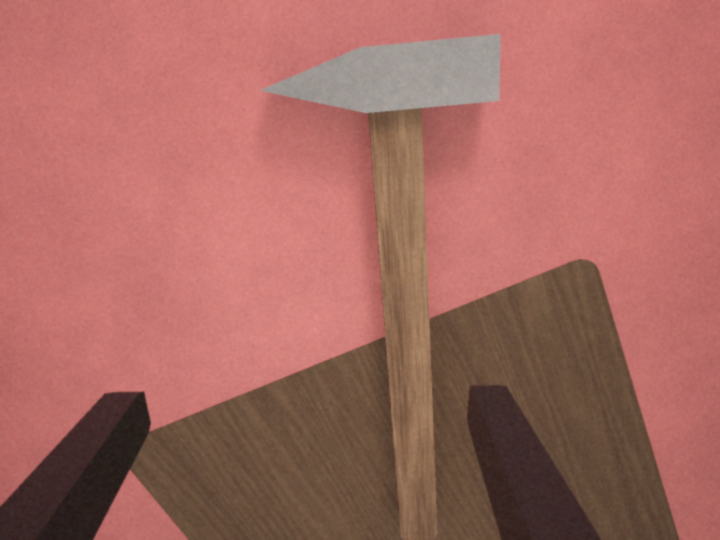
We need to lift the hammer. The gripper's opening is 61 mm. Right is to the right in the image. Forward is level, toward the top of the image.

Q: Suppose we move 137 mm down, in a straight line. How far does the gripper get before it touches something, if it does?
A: All the way

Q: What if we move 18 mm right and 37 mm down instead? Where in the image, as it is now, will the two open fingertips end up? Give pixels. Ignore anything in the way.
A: (271, 316) and (506, 312)

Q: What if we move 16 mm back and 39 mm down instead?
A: (211, 362) and (433, 358)

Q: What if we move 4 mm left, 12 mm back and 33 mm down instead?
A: (190, 362) and (423, 358)

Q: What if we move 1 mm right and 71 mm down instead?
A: (234, 266) and (423, 262)

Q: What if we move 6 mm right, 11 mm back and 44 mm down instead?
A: (235, 337) and (452, 333)

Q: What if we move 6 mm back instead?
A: (153, 433) and (465, 427)

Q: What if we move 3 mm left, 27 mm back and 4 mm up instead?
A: (149, 525) and (447, 519)
